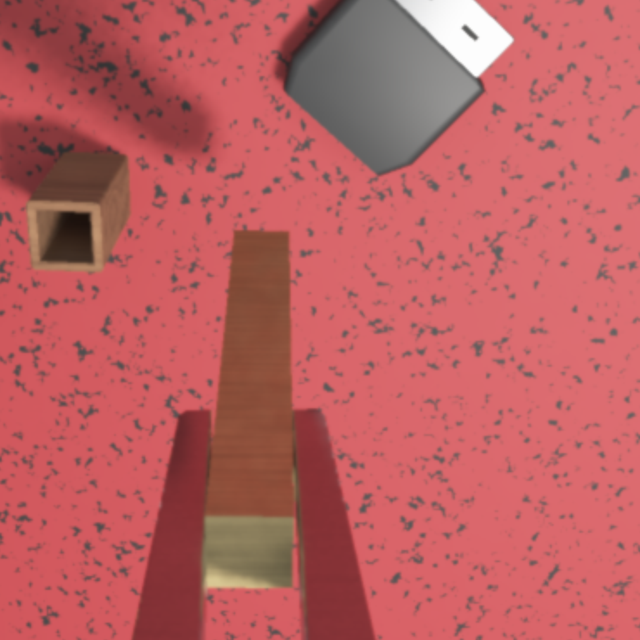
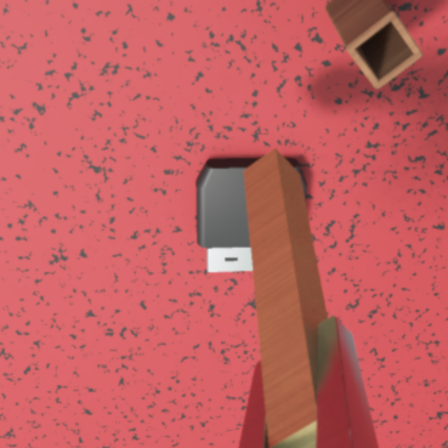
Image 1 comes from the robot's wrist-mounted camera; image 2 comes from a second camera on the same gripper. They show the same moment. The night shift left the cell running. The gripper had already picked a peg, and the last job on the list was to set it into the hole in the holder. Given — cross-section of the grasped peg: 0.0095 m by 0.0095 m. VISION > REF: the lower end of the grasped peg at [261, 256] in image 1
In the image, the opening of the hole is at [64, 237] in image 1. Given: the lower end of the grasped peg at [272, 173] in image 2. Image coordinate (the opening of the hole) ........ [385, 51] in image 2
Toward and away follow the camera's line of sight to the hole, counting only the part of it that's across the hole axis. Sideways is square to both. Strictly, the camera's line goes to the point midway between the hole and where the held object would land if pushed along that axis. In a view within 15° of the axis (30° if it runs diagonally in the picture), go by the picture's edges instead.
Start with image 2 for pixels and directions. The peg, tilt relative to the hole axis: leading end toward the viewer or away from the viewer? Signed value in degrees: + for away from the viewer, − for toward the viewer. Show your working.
Leading end at [272, 173]
50 mm back along its center line: [291, 311]
If it were straight, that would be at [305, 302]
The difference has a component of 3.4 px away from the viewer
At about 4.23 px/mm, that's 3.4 / 4.23 = 0.8 mm
Its tail end leans asin(0.8 / 50) = 1° that way, so its leading end points toward the viewer
Answer: -1
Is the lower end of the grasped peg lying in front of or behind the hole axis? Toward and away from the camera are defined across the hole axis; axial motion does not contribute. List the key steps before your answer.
Image 2: leading end at [272, 173], hole at [385, 51]
Image 1: leading end at [261, 256], hole at [64, 237]
Let g be the gap along the axis, d the offset away from image 2's camera, and s the offset to the right in image 2
s ≈ -34.9 mm
In image 2 it looks 7.9 mm out along the axis: 0.42 g + 0.89 d + 0.19 s = 7.9
In image 1 it looks -14.9 mm out along the axis: 0.43 g - 0.86 d + 0.27 s = -14.9
Solving: g = 10.2 mm, d = 11.5 mm
Answer: behind
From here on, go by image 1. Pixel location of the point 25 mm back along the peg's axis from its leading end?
[259, 319]
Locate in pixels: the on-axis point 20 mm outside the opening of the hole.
[37, 282]
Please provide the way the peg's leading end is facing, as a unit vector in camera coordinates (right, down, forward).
[0.01, -0.45, 0.89]
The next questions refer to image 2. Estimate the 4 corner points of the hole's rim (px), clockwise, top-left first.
[355, 49], [391, 21], [414, 54], [379, 81]
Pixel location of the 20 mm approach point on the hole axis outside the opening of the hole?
[407, 86]
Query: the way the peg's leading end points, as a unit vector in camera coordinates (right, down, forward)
[-0.11, -0.63, 0.77]
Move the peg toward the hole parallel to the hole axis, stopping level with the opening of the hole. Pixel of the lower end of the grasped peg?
[266, 152]
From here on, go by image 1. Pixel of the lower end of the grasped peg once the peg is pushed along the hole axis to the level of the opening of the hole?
[266, 234]
